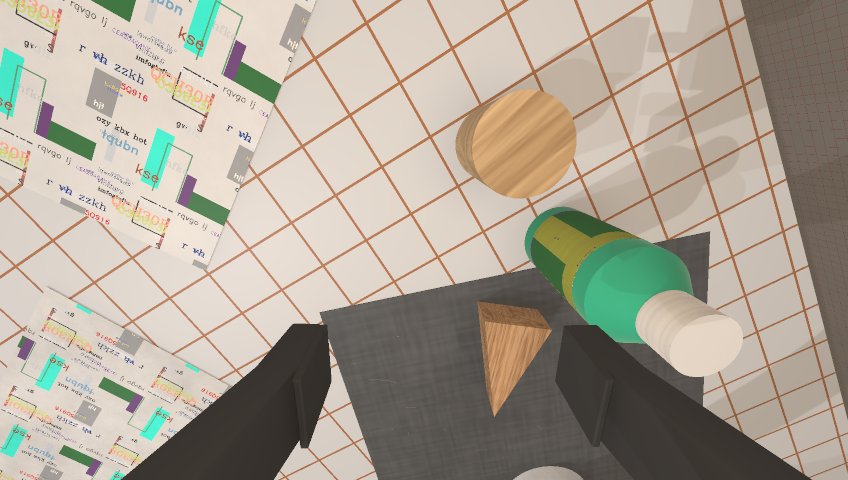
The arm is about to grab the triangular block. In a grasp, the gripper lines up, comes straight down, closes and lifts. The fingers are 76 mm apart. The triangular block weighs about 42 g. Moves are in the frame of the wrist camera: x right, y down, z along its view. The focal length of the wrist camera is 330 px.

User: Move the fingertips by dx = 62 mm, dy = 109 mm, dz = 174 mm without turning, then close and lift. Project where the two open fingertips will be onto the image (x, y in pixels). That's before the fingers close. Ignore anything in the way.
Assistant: (460, 410) and (548, 410)

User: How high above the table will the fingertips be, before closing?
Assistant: 20 mm

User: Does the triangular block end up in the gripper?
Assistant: Yes

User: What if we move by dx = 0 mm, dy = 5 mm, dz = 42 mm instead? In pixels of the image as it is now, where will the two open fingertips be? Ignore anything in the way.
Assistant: (356, 332) and (521, 332)

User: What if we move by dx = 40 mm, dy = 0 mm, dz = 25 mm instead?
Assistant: (446, 332) and (632, 333)

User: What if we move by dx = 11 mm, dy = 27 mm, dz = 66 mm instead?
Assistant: (385, 362) and (528, 362)

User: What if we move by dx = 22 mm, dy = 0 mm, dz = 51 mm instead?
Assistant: (405, 316) and (560, 317)
